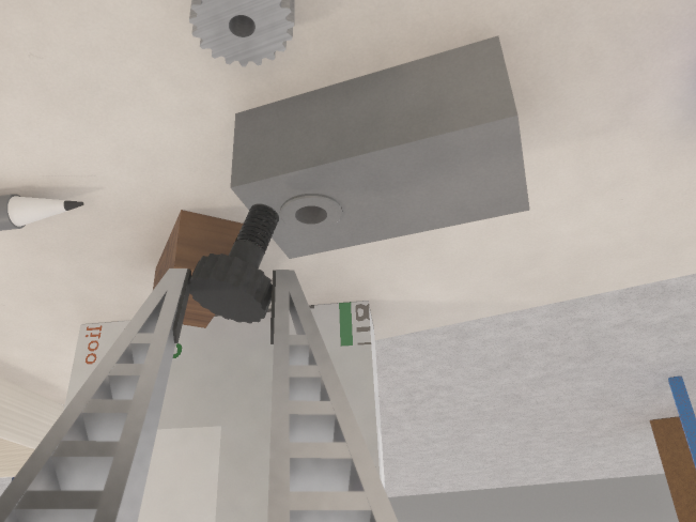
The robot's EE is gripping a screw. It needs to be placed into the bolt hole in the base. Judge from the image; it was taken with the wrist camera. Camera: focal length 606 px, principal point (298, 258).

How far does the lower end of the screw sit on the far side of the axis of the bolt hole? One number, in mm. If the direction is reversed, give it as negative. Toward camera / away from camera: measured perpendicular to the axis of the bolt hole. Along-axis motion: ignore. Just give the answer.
-11

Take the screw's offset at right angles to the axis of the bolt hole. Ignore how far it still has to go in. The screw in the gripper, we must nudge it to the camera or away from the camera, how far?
Away from the camera, 11 mm.

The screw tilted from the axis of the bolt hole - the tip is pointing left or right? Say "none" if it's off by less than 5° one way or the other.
right

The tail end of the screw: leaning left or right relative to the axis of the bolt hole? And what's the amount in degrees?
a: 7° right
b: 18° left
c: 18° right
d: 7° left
b

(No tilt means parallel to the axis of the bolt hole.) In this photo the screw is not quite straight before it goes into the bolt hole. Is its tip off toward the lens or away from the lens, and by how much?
Away from the lens, 2°

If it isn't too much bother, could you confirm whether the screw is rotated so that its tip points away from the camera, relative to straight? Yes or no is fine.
Yes

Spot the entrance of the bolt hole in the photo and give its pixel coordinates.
(311, 215)

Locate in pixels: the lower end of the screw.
(265, 213)

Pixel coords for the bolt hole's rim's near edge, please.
(311, 205)

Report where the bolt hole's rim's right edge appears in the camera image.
(327, 215)

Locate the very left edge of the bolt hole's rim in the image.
(294, 215)

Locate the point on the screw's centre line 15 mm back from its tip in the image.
(243, 261)

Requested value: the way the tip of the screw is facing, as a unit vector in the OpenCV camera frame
[0.31, -0.80, 0.51]

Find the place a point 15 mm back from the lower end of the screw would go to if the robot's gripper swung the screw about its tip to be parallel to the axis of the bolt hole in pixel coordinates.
(263, 265)

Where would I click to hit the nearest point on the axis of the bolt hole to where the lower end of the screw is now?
(311, 237)

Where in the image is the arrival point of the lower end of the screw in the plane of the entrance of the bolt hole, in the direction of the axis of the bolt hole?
(265, 189)
